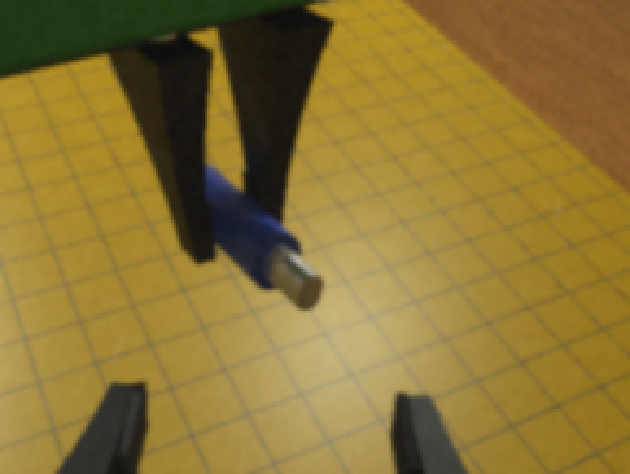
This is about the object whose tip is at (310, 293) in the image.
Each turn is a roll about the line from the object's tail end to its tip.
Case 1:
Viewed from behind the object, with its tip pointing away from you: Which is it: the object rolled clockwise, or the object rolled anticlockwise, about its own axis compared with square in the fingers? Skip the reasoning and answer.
anticlockwise
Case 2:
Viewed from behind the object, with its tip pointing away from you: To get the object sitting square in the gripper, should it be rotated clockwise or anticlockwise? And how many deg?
clockwise, 16°
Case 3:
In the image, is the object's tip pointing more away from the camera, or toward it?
toward
